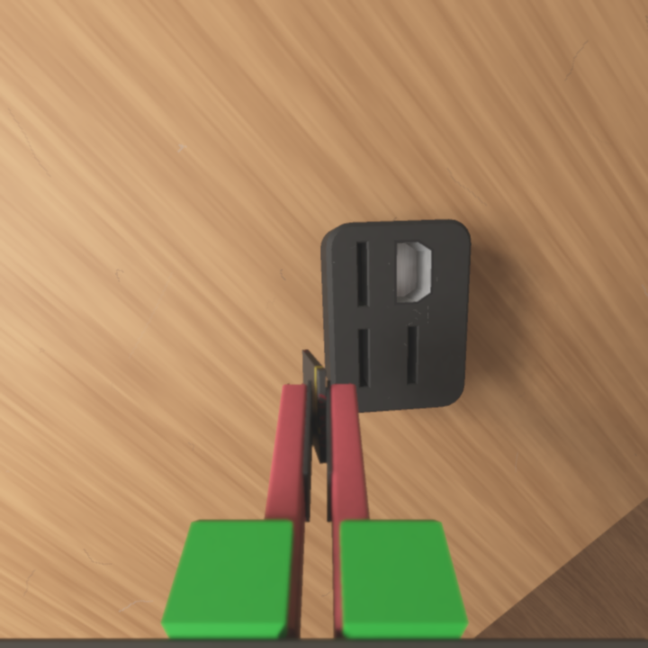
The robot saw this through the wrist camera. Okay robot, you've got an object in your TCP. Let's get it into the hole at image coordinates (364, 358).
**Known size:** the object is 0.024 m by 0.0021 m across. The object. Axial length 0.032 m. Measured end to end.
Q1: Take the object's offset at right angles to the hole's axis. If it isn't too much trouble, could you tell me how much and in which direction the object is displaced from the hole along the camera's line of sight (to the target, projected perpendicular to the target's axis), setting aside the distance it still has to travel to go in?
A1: 10 mm toward the camera
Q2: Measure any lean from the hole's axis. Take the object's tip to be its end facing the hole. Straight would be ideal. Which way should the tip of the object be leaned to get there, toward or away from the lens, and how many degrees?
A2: Toward the lens, 4°
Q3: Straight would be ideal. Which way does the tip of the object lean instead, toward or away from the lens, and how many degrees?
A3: Away from the lens, 4°
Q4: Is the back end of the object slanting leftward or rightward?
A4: It slants rightward.
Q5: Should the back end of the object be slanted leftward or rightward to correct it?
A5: It should be slanted leftward.
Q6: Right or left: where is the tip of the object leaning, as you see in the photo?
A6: left
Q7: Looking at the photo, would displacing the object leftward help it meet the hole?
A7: No
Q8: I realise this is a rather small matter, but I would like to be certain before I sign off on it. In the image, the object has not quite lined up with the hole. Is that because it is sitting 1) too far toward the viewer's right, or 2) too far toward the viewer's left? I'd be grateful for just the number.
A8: 2
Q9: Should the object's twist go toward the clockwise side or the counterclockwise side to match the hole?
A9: counterclockwise
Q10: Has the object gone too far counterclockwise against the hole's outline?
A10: No
